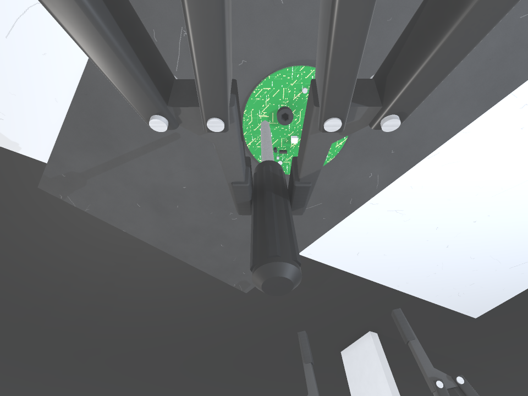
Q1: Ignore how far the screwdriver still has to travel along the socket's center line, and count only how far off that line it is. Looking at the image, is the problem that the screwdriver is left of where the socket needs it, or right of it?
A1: It's left of it.
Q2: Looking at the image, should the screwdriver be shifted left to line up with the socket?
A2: No
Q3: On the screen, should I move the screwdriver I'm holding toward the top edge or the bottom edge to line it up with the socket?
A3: bottom
